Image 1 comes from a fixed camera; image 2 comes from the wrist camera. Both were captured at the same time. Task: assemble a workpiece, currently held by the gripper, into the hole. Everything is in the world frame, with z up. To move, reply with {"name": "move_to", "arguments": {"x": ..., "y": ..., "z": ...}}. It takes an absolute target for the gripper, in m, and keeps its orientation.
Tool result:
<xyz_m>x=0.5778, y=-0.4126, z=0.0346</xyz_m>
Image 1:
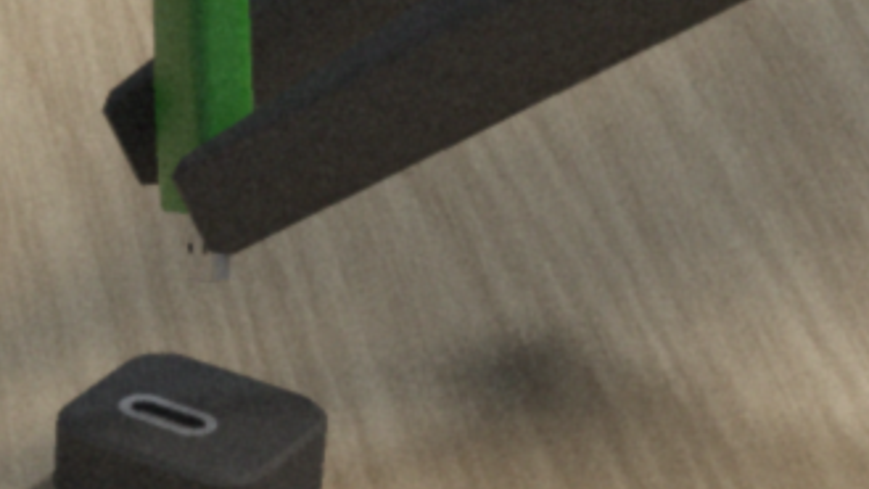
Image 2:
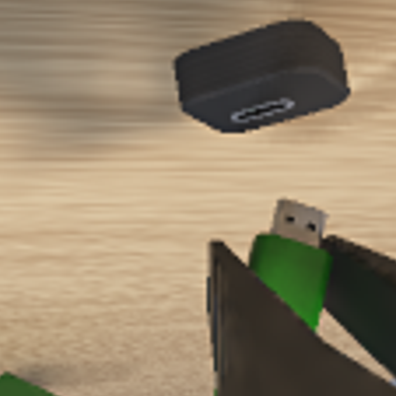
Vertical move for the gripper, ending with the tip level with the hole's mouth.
{"name": "move_to", "arguments": {"x": 0.5778, "y": -0.4126, "z": 0.0176}}
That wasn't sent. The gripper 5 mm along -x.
{"name": "move_to", "arguments": {"x": 0.5728, "y": -0.4126, "z": 0.0346}}
